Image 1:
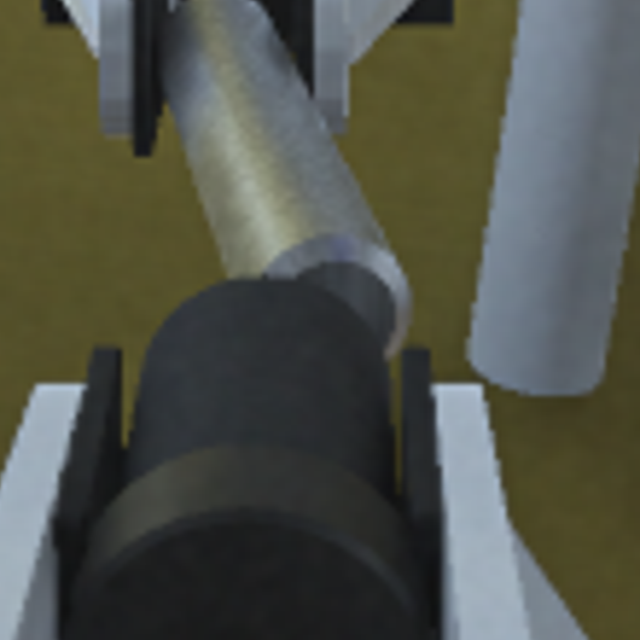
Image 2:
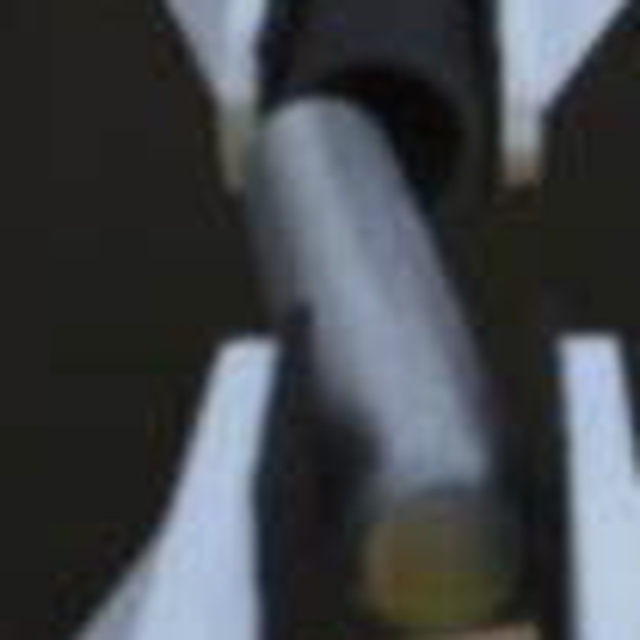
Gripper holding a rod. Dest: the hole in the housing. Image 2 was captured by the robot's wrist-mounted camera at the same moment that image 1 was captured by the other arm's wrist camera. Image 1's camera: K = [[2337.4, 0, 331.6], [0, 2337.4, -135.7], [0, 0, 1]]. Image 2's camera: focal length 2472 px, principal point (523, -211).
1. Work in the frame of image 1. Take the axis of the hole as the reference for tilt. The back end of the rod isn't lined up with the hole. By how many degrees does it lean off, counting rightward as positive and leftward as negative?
-11°
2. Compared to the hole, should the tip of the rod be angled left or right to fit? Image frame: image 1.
Left.
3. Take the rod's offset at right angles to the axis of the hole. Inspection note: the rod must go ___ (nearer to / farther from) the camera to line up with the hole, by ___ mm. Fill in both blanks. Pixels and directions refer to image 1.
Farther from, 1.6 mm
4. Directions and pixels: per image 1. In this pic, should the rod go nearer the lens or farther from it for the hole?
Farther
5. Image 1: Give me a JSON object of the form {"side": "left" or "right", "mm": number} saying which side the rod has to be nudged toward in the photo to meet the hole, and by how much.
{"side": "left", "mm": 4.4}
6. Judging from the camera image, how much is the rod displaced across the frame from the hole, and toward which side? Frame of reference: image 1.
4.4 mm toward the right
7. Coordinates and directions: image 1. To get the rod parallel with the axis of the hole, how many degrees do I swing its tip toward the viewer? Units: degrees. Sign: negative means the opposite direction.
0
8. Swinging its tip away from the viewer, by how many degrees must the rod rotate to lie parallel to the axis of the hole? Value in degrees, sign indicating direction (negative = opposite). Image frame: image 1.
0
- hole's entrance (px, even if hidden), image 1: (265, 390)
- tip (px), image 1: (332, 321)
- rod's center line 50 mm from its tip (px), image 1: (232, 88)
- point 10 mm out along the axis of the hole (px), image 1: (269, 326)
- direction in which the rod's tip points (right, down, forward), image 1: [0.18, 0.24, -0.95]
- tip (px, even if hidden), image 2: (314, 165)
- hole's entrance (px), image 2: (375, 146)
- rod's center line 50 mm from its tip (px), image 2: (411, 450)
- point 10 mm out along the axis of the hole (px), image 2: (370, 191)
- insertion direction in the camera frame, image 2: [-0.01, -0.21, 0.98]
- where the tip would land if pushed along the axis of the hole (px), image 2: (320, 131)
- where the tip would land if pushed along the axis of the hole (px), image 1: (332, 371)
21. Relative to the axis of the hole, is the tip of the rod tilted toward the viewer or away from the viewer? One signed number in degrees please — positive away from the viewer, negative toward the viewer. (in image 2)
2
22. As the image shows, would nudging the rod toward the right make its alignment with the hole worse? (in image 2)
No
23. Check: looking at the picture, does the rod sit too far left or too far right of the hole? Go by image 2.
Too far left
